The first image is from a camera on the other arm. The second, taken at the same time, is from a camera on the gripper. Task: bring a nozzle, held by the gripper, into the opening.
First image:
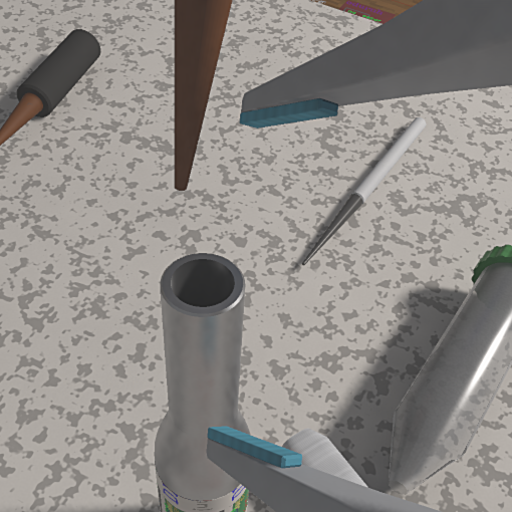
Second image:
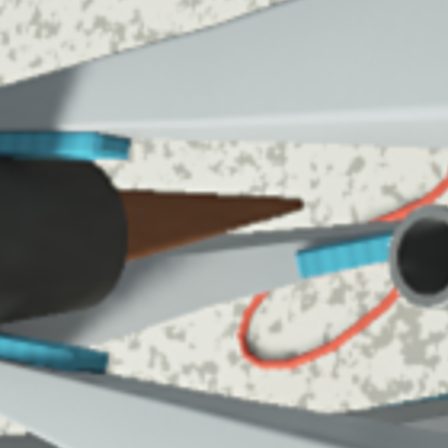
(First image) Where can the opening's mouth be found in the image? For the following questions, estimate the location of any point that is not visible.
(202, 282)
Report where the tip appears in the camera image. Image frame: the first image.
(180, 187)
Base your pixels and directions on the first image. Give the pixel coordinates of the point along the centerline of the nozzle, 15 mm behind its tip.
(191, 94)
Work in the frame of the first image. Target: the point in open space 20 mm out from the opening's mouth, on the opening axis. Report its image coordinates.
(202, 199)
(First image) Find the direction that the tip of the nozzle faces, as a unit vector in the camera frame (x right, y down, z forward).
[-0.20, 0.75, 0.63]
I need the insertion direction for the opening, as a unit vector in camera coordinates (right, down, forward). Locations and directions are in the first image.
[-0.09, 0.65, 0.76]
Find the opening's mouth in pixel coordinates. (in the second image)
(428, 256)
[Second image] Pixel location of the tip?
(298, 204)
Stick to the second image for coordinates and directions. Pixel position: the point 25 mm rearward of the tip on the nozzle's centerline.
(173, 218)
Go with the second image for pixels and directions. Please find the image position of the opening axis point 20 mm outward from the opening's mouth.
(342, 244)
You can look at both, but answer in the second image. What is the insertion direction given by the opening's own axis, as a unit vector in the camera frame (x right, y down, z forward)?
[0.76, 0.07, 0.64]
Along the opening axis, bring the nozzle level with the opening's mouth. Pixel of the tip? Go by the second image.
(416, 223)
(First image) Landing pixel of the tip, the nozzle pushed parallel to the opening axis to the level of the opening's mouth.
(184, 300)
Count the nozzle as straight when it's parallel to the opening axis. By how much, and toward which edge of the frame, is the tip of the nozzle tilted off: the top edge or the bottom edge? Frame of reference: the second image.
9.2° toward the top edge
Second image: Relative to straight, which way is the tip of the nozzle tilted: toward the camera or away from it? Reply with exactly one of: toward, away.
away
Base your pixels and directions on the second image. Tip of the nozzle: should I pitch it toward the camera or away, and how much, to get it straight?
Toward, 5.9°
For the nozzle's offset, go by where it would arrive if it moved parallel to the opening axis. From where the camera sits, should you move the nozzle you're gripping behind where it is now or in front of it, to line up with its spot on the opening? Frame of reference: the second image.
In front
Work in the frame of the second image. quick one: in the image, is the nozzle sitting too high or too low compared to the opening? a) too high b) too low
a
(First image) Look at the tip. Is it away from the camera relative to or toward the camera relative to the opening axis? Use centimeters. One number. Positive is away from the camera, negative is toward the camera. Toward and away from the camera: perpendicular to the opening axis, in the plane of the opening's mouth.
-0.42
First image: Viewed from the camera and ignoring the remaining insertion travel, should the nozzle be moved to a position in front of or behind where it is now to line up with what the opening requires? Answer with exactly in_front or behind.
behind
